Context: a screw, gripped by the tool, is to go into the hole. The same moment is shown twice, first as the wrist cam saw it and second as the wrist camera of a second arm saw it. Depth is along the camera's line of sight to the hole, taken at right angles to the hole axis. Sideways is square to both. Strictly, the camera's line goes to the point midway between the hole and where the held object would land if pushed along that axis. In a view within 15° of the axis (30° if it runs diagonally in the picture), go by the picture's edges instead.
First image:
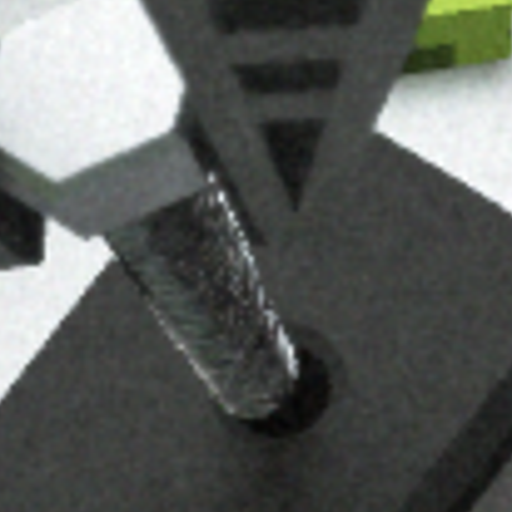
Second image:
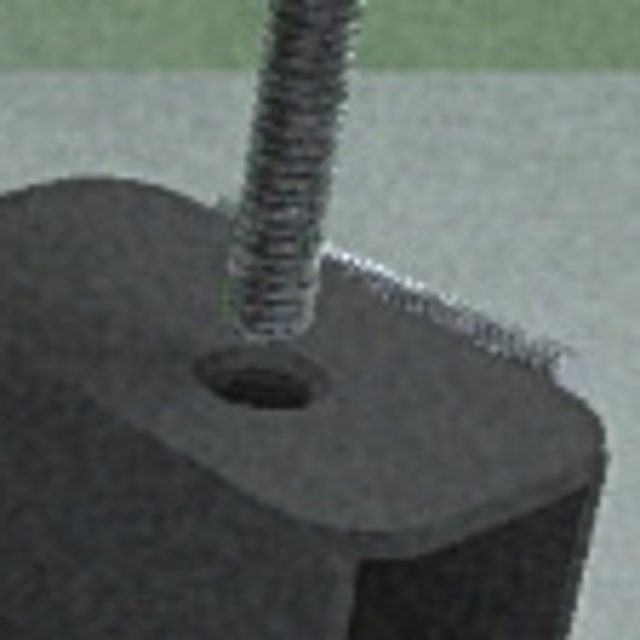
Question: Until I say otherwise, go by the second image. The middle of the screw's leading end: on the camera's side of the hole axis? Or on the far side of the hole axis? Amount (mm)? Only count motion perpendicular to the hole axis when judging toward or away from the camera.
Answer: 1.7 mm to the far side
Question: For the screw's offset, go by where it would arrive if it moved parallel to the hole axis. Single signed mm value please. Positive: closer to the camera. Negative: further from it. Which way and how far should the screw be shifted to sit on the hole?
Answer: 1.7
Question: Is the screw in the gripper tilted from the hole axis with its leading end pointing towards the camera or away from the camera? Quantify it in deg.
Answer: 0.1° away
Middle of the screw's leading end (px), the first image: (254, 376)
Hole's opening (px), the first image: (278, 385)
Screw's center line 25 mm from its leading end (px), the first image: (203, 287)
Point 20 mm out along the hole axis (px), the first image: (244, 322)
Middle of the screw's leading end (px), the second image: (265, 323)
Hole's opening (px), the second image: (262, 377)
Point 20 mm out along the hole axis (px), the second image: (287, 206)
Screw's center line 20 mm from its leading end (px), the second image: (292, 149)
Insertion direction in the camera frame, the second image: [-0.07, 0.83, 0.56]
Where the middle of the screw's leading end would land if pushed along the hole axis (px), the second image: (258, 369)
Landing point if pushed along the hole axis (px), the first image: (263, 391)
